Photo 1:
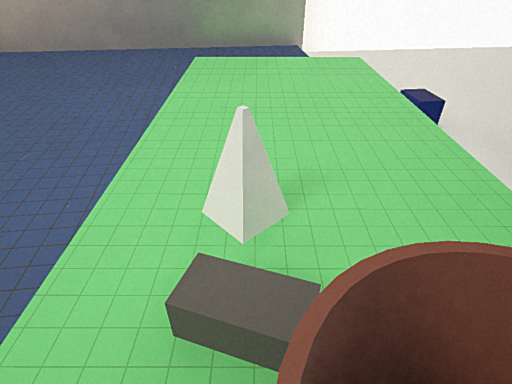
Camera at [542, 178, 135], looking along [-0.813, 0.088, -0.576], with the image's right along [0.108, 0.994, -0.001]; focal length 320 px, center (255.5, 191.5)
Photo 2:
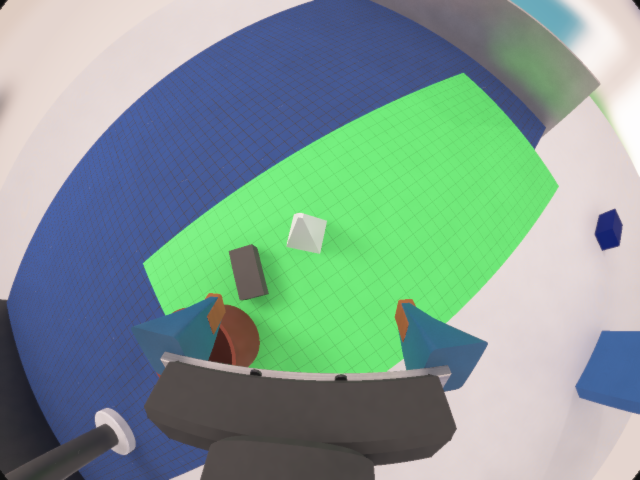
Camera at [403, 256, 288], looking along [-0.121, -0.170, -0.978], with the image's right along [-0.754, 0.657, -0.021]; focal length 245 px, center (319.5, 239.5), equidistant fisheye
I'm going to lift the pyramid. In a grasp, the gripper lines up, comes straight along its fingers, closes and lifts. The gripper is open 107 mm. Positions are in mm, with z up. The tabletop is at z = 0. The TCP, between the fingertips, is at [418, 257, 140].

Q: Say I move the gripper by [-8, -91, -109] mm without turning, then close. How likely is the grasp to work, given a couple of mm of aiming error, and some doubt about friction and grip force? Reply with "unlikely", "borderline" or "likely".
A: borderline
